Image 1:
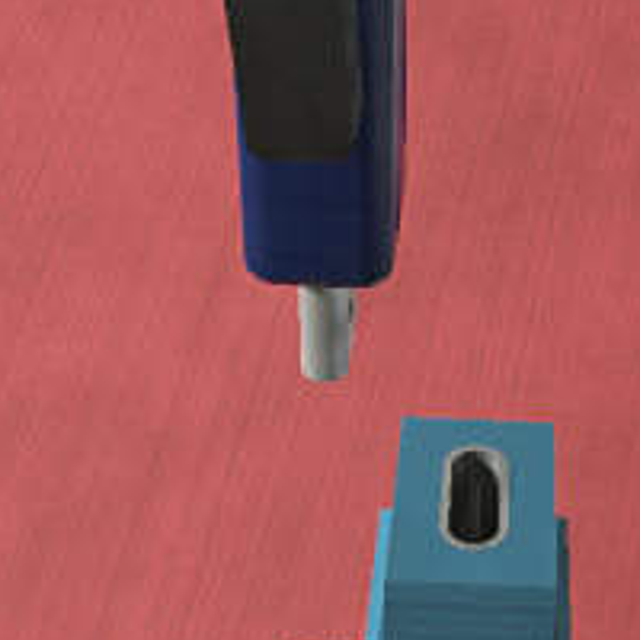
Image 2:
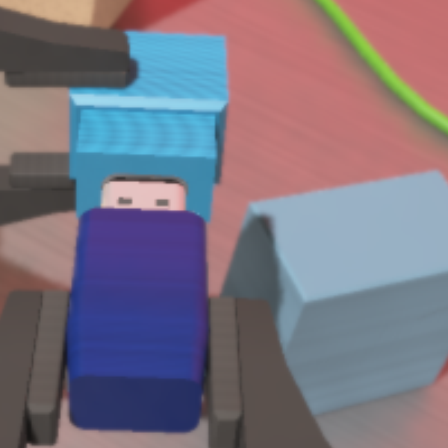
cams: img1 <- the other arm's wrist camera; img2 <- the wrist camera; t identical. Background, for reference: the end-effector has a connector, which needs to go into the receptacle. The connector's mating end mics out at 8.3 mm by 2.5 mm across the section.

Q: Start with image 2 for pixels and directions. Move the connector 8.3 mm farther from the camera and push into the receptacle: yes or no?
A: Yes. It's already straight, so go ahead.
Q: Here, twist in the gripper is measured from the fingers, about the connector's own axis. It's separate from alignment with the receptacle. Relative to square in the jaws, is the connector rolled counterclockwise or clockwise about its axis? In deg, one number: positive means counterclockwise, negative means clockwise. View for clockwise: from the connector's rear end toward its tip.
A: 0
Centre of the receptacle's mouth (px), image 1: [474, 496]
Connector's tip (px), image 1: [330, 342]
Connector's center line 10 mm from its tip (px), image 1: [327, 179]
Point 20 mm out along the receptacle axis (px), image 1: [488, 194]
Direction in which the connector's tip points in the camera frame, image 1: [-0.04, 0.80, 0.59]
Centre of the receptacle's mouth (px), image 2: [144, 188]
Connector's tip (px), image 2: [144, 190]
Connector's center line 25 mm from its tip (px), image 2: [135, 382]
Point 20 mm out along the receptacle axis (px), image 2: [139, 317]
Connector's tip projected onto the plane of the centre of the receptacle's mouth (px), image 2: [146, 128]
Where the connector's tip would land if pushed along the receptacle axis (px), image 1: [333, 490]
